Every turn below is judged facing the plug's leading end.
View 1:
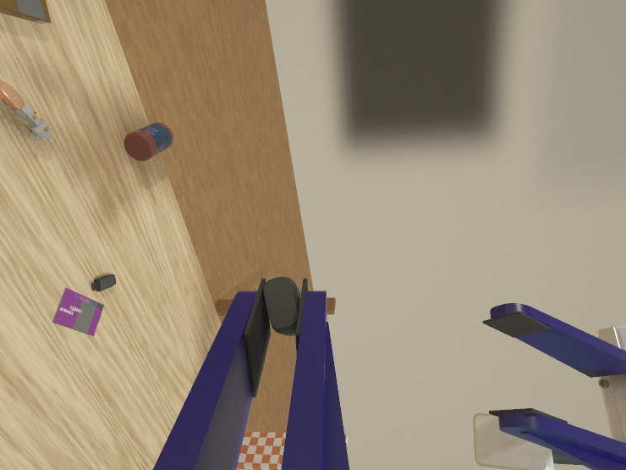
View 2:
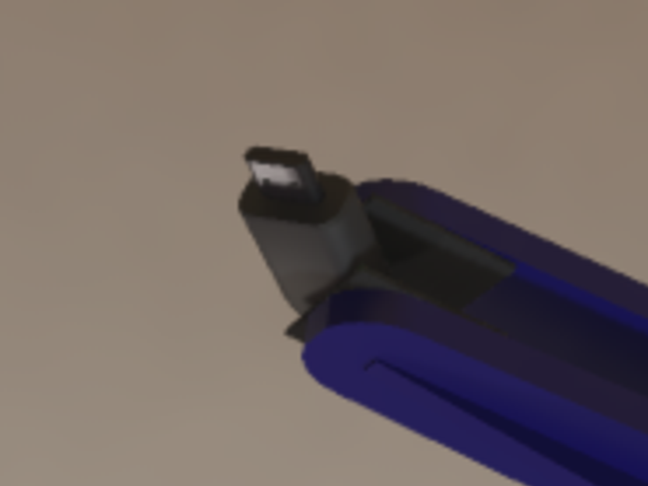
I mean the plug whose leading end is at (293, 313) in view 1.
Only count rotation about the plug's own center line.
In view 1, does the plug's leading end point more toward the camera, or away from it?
away
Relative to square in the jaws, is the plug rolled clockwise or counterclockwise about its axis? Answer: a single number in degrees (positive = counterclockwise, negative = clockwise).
-15
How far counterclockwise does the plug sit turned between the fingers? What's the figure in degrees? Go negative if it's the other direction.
-15
